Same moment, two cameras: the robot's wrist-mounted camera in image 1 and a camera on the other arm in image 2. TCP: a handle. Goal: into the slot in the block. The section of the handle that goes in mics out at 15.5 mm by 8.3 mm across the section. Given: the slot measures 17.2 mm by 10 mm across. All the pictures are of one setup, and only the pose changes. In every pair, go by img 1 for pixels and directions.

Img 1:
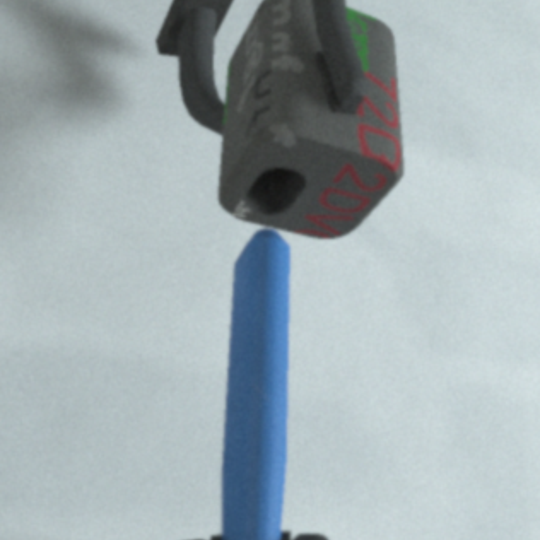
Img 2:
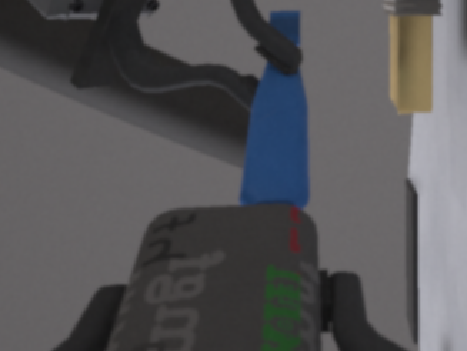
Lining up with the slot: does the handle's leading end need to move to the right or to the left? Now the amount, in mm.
2.1 mm right
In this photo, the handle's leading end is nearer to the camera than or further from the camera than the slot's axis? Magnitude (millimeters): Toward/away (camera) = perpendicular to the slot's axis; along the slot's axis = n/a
4.4 mm further
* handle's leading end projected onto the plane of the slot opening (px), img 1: [264, 204]
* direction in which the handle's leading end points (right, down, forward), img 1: [-0.08, -0.84, 0.54]

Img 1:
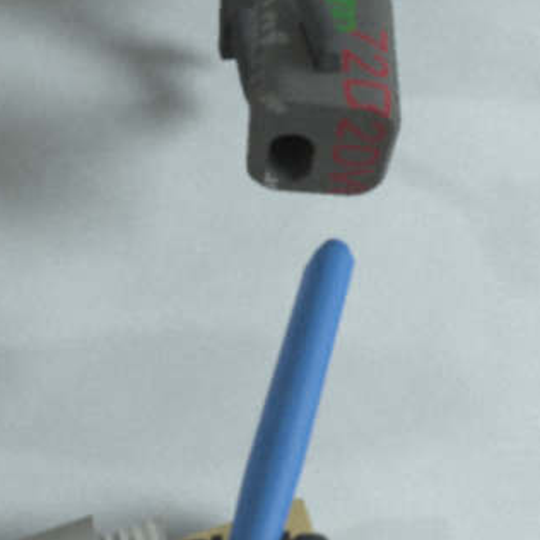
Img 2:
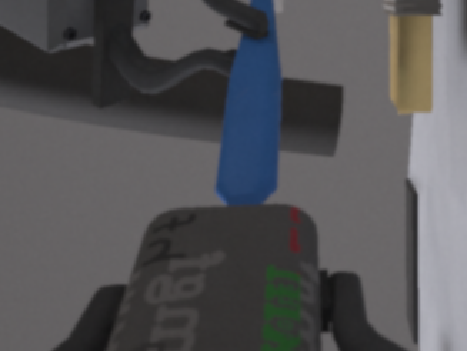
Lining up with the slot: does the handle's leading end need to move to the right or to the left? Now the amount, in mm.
9.0 mm left
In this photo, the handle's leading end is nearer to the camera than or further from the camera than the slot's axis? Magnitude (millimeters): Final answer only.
1.9 mm nearer
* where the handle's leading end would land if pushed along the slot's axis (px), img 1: [331, 154]
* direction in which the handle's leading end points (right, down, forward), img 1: [0.16, -0.80, 0.57]

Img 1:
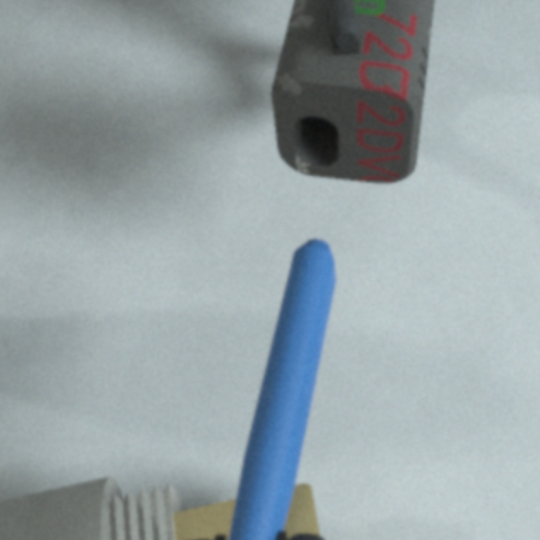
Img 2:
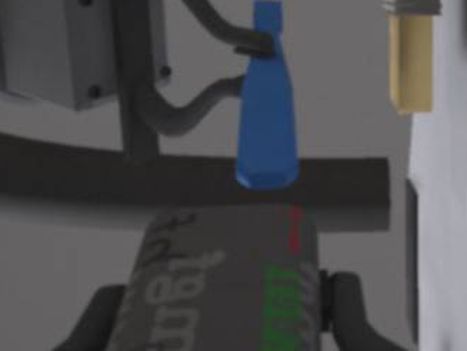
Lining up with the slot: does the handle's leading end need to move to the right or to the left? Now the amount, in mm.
4.8 mm left
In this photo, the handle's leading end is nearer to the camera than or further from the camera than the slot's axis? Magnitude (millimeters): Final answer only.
1.7 mm further
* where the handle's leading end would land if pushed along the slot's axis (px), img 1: [337, 151]
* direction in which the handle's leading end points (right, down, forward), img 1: [0.10, -0.80, 0.59]

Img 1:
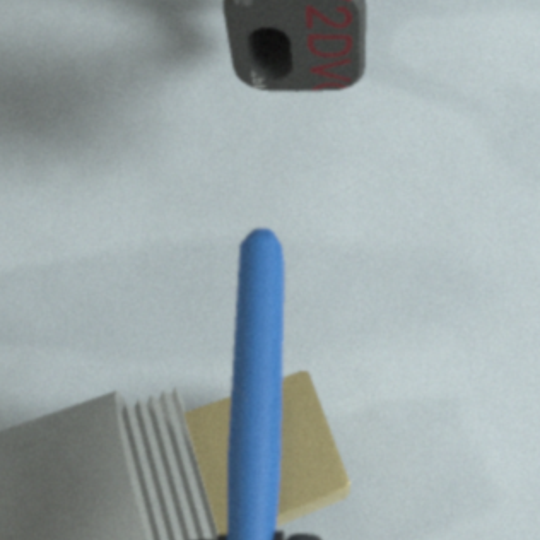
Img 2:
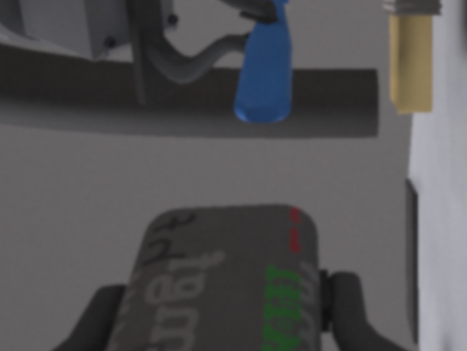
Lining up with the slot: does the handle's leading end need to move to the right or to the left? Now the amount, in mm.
0.0 mm
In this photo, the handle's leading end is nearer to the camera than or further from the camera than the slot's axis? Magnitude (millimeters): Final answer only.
0.0 mm
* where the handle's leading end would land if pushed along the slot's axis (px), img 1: [270, 54]
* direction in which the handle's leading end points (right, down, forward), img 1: [-0.08, -0.84, 0.54]

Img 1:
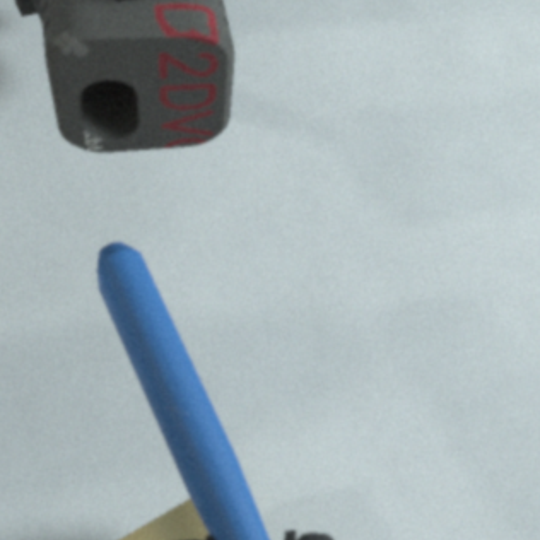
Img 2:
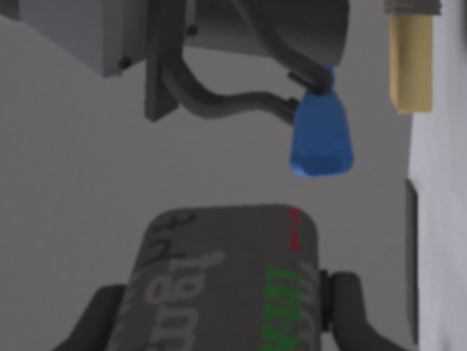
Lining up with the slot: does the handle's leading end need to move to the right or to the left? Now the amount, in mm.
2.8 mm right
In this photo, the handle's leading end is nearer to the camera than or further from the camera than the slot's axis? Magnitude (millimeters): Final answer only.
15.6 mm further
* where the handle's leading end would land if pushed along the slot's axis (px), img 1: [101, 162]
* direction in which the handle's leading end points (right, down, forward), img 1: [-0.50, -0.80, 0.34]

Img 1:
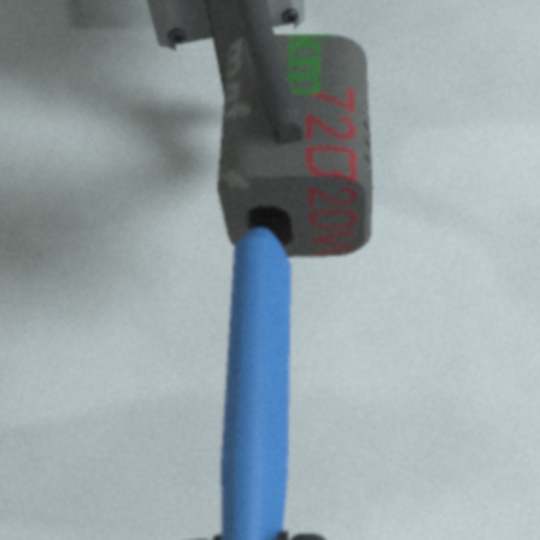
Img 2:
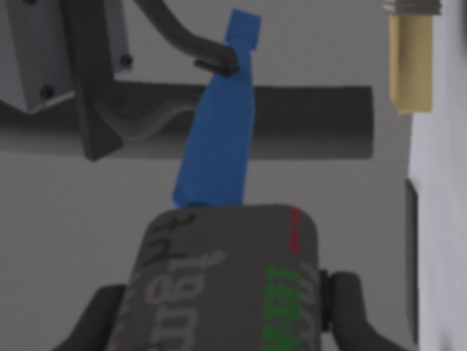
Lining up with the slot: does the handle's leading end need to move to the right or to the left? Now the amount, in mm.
0.9 mm right
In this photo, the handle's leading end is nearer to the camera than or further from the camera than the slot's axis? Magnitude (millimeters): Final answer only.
9.8 mm nearer
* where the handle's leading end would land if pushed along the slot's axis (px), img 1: [265, 202]
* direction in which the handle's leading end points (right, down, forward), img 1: [-0.08, -0.84, 0.54]
